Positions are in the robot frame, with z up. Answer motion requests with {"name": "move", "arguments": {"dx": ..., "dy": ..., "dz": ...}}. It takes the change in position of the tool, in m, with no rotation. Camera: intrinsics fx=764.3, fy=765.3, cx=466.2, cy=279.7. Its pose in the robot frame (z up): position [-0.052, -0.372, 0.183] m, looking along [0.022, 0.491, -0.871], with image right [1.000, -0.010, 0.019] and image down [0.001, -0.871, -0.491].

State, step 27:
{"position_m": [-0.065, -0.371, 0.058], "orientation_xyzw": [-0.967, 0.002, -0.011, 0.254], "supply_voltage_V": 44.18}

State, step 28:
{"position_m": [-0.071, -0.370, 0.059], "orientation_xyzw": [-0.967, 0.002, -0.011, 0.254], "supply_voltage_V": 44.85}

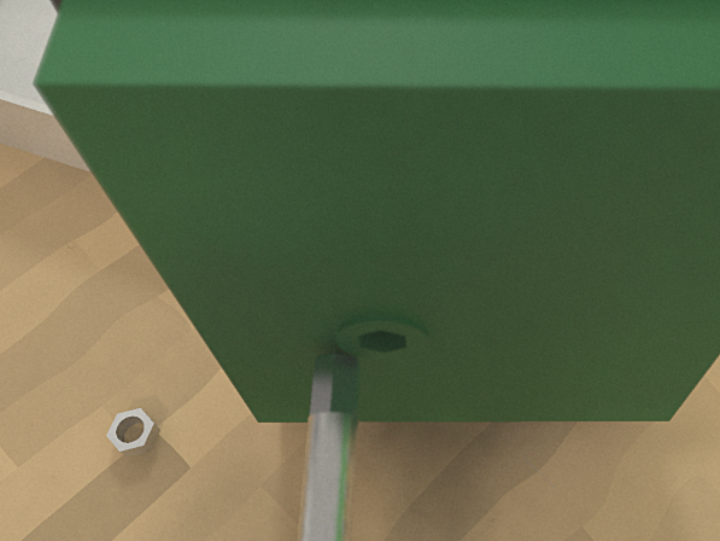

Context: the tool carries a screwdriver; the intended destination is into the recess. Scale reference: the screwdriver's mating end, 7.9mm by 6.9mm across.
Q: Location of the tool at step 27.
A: [-0.065, -0.371, 0.058]
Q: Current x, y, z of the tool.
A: [-0.071, -0.370, 0.059]
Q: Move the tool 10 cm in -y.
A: {"name": "move", "arguments": {"dx": 0.000, "dy": -0.100, "dz": 0.000}}
